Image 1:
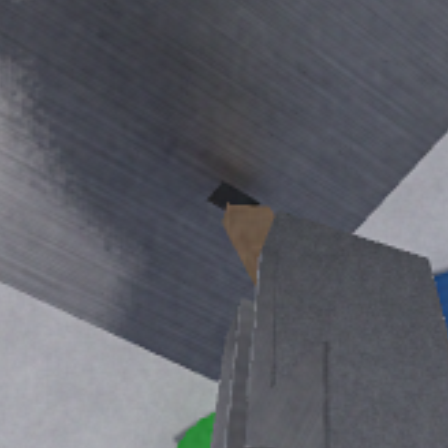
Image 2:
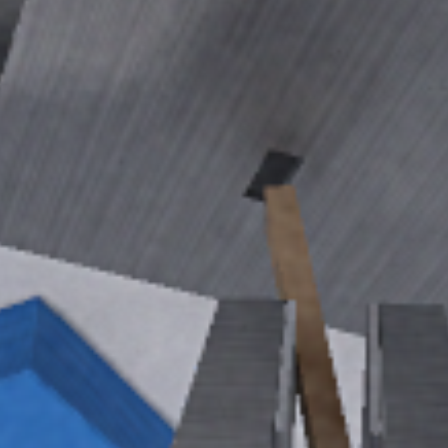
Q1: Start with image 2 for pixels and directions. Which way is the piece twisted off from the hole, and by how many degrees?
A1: Counterclockwise, 24.4°
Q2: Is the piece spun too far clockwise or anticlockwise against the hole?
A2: anticlockwise
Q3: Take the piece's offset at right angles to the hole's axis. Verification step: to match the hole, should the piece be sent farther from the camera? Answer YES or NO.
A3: NO
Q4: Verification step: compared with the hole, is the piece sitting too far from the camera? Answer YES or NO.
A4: YES
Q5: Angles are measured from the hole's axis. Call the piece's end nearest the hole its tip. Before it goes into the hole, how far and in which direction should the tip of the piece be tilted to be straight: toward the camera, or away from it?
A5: 3.6° away from the camera
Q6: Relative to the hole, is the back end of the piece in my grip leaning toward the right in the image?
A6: Yes
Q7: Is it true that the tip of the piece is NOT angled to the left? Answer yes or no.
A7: no
